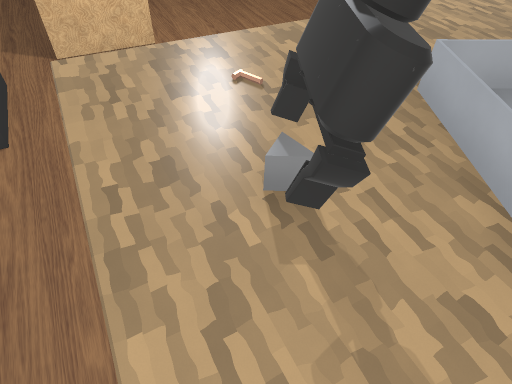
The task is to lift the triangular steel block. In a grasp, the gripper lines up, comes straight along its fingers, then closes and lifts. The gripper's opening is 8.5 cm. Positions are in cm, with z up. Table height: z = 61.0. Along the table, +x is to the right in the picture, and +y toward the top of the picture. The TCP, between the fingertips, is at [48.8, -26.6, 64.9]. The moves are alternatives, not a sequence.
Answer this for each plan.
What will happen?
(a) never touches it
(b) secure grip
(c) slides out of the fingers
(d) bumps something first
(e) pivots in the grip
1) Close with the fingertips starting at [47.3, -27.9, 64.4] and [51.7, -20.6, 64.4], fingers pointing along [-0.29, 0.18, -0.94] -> c
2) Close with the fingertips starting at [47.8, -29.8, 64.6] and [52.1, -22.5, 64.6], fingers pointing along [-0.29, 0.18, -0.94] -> c
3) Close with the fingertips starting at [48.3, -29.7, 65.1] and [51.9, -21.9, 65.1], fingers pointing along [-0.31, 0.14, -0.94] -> a
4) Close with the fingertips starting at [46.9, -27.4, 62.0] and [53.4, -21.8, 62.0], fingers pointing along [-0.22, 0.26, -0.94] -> b
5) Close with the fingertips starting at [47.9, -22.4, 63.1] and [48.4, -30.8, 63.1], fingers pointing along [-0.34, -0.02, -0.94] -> b
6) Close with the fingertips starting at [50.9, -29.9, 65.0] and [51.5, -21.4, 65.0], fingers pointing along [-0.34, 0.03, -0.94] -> a
